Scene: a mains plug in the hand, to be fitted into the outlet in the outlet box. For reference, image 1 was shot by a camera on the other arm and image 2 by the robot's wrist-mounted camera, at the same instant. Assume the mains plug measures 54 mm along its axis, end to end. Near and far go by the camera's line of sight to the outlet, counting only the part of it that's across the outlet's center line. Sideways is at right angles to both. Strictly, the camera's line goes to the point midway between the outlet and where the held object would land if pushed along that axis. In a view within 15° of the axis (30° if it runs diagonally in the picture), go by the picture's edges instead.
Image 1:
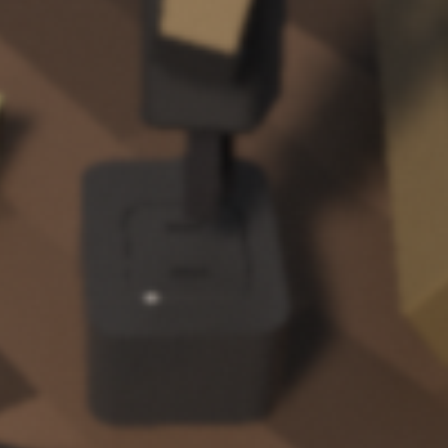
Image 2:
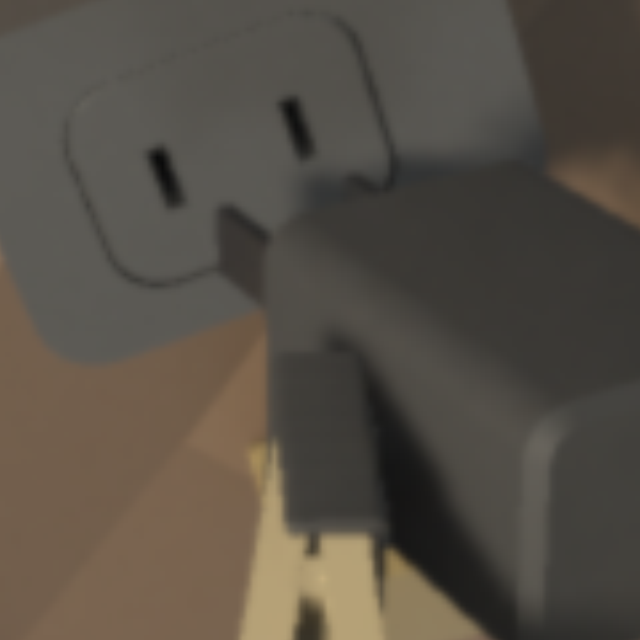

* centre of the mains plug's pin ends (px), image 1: (208, 208)
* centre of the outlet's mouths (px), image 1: (186, 249)
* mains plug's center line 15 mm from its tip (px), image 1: (211, 128)
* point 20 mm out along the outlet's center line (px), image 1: (192, 162)
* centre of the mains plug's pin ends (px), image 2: (286, 220)
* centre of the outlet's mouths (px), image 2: (232, 153)
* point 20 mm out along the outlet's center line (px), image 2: (276, 269)
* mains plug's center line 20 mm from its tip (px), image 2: (410, 310)
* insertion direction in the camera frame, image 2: [-0.13, -0.49, 0.86]
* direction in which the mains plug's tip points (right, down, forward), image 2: [-0.43, -0.36, 0.83]
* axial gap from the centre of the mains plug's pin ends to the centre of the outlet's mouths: 7.6 mm
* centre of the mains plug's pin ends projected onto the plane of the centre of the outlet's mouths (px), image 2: (269, 178)
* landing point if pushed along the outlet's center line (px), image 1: (206, 240)
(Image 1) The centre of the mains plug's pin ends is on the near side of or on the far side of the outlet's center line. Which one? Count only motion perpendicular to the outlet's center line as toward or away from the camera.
far side
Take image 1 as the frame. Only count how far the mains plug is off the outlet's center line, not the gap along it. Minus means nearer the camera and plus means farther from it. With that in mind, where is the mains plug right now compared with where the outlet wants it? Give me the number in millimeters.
+2.8 mm
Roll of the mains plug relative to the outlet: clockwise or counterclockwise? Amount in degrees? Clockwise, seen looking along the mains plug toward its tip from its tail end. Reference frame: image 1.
18° clockwise
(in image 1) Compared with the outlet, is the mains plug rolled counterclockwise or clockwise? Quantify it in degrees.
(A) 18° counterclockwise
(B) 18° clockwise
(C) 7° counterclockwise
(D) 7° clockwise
B
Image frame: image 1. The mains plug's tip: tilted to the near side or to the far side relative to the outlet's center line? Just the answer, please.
near side
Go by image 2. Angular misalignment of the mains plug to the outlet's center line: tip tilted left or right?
left
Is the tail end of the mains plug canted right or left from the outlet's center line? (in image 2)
right
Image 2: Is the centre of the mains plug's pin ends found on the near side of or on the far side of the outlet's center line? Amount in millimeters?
3.9 mm to the far side
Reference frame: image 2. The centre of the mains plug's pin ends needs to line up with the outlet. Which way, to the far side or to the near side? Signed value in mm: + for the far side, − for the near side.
-3.9
